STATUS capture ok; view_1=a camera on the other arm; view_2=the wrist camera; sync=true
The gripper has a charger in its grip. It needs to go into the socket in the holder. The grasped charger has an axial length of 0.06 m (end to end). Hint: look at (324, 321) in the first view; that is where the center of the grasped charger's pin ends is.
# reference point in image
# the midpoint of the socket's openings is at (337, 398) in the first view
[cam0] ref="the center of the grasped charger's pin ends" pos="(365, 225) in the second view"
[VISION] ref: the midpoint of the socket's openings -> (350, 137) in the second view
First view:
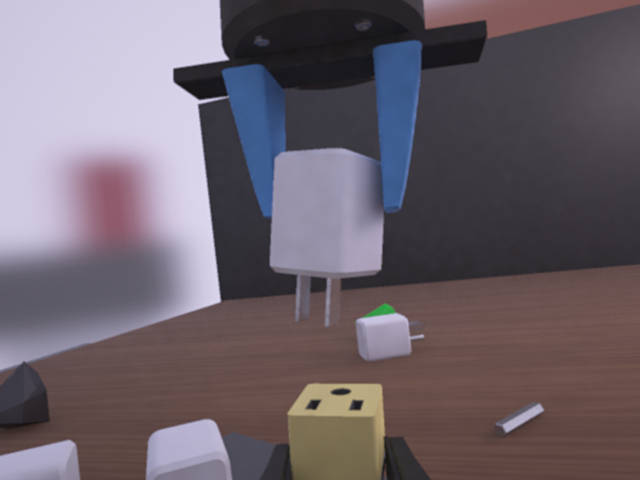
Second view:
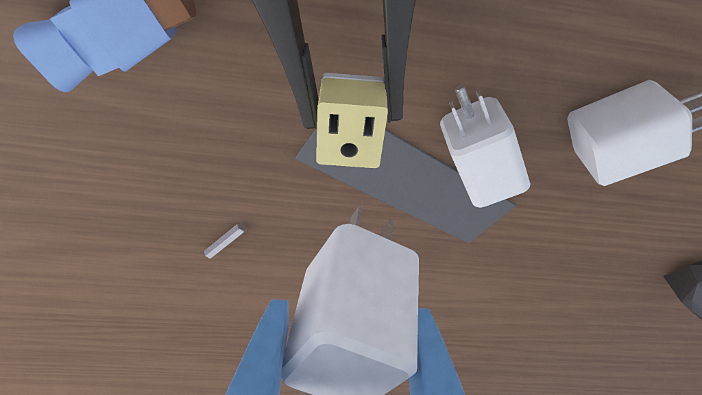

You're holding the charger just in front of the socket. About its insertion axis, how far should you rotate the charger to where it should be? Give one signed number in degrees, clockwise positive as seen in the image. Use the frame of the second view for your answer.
-22°

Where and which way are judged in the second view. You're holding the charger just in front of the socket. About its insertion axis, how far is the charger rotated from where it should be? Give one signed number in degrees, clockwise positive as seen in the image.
+22°

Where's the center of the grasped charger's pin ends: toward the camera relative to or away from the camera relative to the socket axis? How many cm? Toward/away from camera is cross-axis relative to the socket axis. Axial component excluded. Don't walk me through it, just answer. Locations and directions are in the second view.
2.8 cm away

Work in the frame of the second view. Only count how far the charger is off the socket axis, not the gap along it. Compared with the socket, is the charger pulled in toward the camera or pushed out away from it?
Pushed out

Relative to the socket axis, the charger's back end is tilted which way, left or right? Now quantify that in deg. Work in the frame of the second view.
6 deg left

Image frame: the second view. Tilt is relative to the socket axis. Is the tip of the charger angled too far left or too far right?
Too far right

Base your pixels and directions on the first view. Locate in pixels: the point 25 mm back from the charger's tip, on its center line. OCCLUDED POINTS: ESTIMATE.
(327, 252)

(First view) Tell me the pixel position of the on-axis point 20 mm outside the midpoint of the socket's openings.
(333, 332)

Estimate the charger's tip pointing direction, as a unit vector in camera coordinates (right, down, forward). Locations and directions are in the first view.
[-0.05, 1.00, 0.01]

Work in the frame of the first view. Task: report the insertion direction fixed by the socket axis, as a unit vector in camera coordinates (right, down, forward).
[0.06, 1.00, 0.00]

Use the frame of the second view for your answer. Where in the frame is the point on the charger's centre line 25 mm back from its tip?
(358, 279)

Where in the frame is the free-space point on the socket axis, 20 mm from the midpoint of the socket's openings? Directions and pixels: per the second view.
(349, 171)

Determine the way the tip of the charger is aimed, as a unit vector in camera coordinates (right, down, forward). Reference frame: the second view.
[0.13, -0.67, 0.73]

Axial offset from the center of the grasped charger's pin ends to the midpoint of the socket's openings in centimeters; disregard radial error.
1.8 cm

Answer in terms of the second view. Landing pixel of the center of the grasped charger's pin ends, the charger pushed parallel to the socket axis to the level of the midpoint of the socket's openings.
(365, 194)

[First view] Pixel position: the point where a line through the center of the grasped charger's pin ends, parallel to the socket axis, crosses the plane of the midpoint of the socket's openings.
(327, 371)

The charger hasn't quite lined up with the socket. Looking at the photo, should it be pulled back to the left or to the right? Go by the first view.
It should be pulled back to the right.

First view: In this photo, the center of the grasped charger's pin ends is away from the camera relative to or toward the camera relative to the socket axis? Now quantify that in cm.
2.8 cm away
